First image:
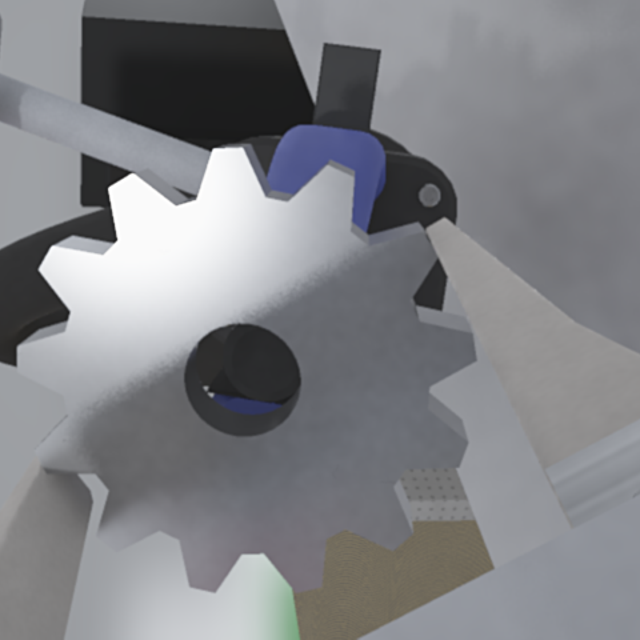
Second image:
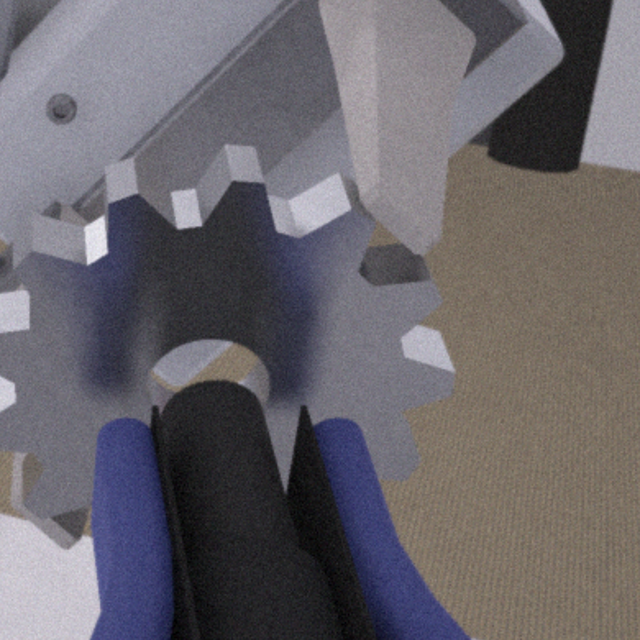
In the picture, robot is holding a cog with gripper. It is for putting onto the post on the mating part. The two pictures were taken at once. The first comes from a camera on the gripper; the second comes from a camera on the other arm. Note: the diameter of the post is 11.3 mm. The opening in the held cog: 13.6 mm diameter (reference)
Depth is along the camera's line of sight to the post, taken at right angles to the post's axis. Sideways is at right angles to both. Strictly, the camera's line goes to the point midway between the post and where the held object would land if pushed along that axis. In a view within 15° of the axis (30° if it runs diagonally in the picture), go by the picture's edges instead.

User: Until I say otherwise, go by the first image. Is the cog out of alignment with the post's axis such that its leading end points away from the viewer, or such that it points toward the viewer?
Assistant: toward

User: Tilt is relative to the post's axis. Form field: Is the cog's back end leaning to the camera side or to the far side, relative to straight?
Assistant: The back end leans 2° to the far side.

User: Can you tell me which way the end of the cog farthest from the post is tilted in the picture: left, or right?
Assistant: Right

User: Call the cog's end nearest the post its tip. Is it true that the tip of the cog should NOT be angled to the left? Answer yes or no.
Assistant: yes
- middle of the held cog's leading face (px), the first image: (250, 361)
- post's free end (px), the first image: (265, 360)
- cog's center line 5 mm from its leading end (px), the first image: (245, 373)
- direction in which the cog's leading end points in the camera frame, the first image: [0.09, -0.15, 0.98]
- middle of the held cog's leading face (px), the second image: (207, 389)
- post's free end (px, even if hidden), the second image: (209, 411)
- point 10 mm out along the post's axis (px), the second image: (197, 354)
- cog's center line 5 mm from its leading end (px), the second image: (203, 362)
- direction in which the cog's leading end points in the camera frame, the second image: [-0.04, 0.54, -0.84]
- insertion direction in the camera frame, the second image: [0.00, 0.56, -0.83]
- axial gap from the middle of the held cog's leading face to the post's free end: 1.8 mm
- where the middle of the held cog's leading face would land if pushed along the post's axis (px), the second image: (210, 399)
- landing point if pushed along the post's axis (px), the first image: (252, 357)

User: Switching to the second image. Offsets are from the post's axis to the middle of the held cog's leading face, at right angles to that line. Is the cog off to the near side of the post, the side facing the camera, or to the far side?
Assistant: near

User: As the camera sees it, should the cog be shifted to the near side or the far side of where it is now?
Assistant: the far side
